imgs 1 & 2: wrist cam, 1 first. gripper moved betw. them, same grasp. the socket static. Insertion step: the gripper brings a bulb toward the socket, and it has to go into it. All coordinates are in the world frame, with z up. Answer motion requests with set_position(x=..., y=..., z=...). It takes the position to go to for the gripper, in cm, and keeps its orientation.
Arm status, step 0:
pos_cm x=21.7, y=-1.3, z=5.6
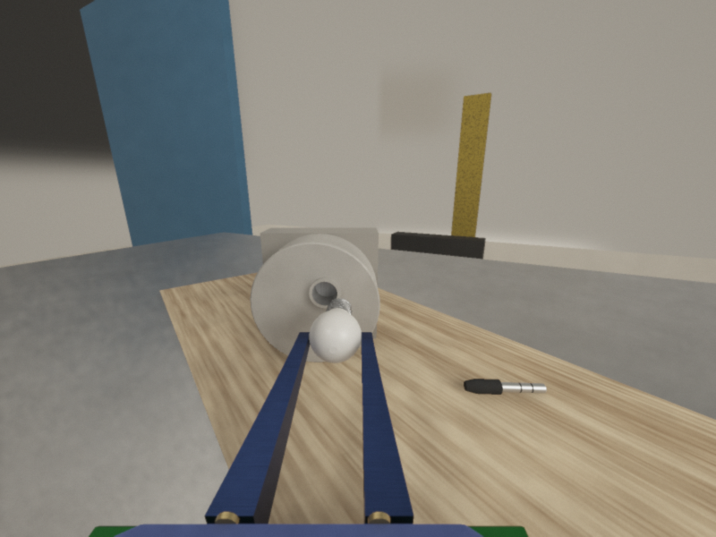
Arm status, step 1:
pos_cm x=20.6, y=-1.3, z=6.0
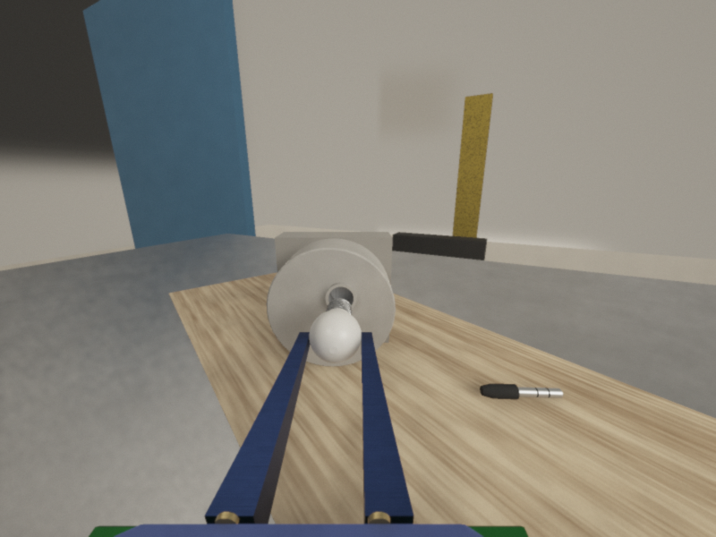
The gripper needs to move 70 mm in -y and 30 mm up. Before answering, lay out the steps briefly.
Now at x=20.6, y=-1.3, z=6.0
Move by x=0.0, y=-7.0, z=3.0
x: 20.6 + 0.0 = 20.6
y: -1.3 - 7.0 = -8.3
z: 6.0 + 3.0 = 9.0
Answer: set_position(x=20.6, y=-8.3, z=9.0)
